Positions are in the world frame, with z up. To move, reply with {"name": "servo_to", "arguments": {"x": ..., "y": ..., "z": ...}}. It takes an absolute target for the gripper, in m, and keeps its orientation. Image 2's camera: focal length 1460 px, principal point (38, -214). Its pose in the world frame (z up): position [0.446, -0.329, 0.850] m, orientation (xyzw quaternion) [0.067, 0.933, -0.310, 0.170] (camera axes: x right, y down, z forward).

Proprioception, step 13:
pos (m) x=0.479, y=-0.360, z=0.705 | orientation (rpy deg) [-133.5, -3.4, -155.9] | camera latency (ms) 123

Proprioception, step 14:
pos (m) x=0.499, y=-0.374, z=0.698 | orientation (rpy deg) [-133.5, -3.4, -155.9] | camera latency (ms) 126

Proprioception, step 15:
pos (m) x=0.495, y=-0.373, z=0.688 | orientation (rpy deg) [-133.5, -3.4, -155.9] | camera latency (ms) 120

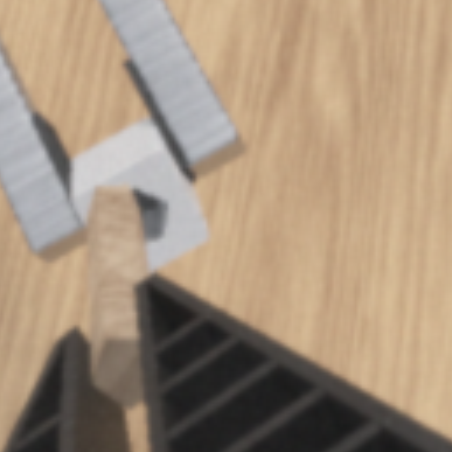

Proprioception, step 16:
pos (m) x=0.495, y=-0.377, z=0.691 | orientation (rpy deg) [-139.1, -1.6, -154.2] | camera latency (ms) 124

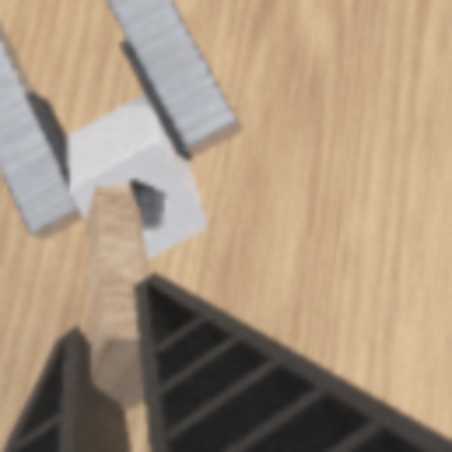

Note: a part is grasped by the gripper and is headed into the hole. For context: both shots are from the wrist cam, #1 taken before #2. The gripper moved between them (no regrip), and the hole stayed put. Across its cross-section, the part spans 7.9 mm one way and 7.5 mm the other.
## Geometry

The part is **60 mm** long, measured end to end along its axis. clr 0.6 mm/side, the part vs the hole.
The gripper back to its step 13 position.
{"name": "servo_to", "arguments": {"x": 0.479, "y": -0.360, "z": 0.705}}
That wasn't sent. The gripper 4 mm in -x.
{"name": "servo_to", "arguments": {"x": 0.491, "y": -0.377, "z": 0.691}}
